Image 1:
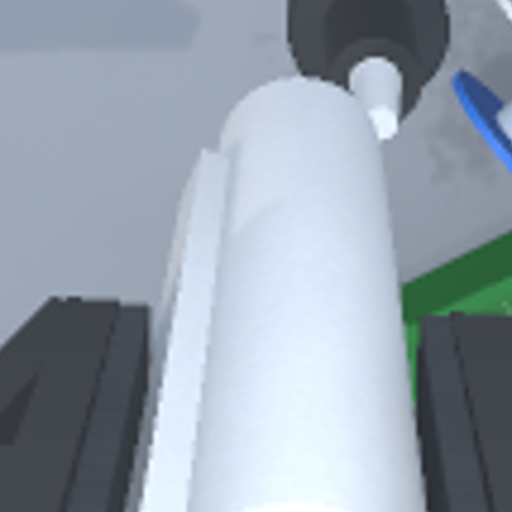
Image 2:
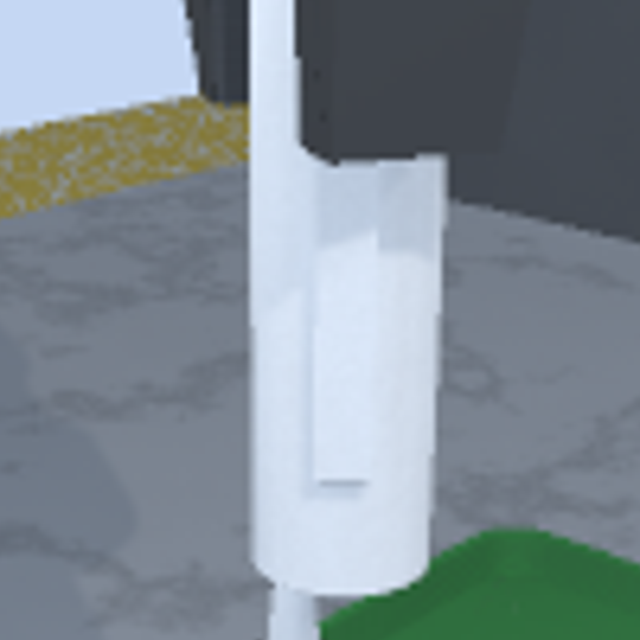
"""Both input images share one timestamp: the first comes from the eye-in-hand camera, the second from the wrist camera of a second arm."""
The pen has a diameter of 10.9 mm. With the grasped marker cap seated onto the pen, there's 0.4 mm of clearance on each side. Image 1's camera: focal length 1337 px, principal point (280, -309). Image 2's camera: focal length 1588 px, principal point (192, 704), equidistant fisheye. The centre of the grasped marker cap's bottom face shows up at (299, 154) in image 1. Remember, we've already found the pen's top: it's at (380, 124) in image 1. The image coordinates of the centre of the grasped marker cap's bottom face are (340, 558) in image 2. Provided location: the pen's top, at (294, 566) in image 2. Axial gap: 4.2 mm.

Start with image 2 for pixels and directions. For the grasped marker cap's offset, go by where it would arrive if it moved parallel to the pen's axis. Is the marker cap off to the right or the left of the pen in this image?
The right
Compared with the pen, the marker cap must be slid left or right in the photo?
Left
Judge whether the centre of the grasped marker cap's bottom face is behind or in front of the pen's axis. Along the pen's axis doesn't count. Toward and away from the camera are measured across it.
in front
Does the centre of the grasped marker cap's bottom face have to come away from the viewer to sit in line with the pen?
yes
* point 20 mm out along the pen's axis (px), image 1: (393, 228)
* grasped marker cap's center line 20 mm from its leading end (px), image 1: (298, 268)
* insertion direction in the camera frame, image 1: [0.02, -0.11, 0.99]
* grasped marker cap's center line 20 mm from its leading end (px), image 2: (345, 339)
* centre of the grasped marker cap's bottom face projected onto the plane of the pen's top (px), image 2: (338, 602)
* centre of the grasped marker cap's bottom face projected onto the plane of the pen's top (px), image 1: (299, 134)
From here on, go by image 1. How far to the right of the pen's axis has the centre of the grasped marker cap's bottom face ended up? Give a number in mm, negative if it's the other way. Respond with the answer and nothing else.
-7.9
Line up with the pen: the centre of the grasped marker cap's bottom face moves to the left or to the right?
right
